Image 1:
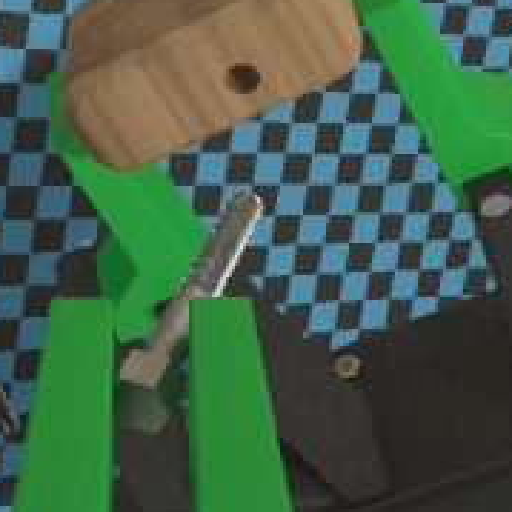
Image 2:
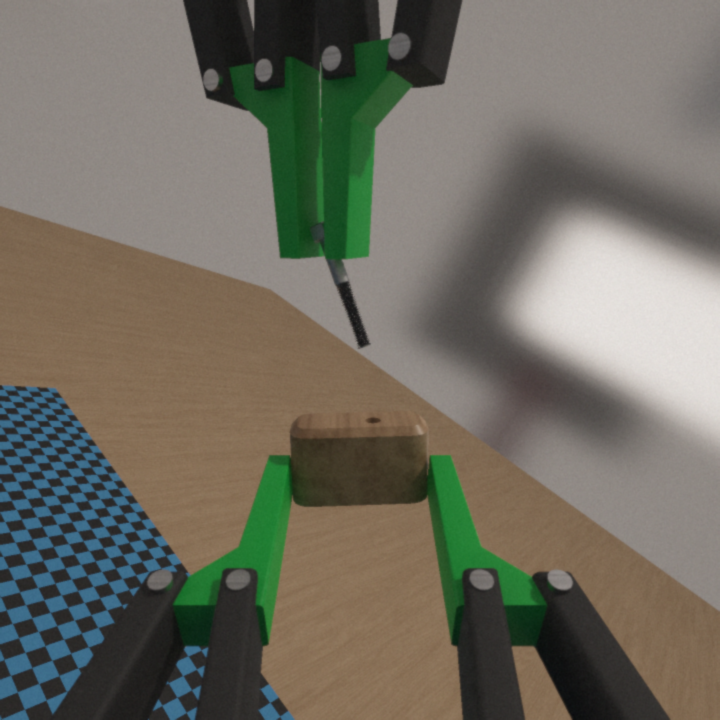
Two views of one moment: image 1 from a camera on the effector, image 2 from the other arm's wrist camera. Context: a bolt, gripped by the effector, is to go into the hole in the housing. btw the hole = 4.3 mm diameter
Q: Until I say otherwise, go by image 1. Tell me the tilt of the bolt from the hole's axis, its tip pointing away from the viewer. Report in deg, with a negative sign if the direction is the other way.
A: 3

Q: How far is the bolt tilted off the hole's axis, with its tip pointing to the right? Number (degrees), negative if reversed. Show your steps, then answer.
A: Tip at [246, 204]
30 mm back along its center line: [145, 389]
If it were straight, that would be at [266, 406]
The difference has a component of 119.5 px to the left
At about 11.13 px/mm, that's 119.5 / 11.13 = 10.7 mm
Its back end leans asin(10.7 / 30) = 21° that way, so its tip points to the right
Answer: 21

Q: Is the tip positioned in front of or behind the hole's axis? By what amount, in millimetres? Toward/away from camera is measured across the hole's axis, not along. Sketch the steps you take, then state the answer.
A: Image 1: tip at [246, 204], hole at [242, 79]
Image 2: tip at [364, 346], hole at [372, 420]
Let g be the gap along the axis, d the offset away from image 1's camera, and s the offset to the right in image 1
s ≈ -1.0 mm
In image 1 it looks 13.4 mm out along the axis: 0.53 g + 0.85 d = 13.4
In image 2 it looks 18.5 mm out along the axis: 0.94 g - 0.34 d - 0.11 s = 18.5
Solving: g = 20.6 mm, d = 2.9 mm
Answer: 2.9 mm behind

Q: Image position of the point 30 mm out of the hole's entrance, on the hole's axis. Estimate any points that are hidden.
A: [259, 235]

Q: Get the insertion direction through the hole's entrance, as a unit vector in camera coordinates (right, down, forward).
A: [-0.01, -0.48, 0.88]

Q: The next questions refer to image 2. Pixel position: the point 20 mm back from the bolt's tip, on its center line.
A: [338, 271]

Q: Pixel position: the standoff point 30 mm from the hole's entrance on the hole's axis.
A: [372, 308]

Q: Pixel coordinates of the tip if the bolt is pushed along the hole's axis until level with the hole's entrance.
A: [365, 423]

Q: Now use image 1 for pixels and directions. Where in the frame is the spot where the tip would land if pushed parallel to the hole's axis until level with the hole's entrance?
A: [236, 101]
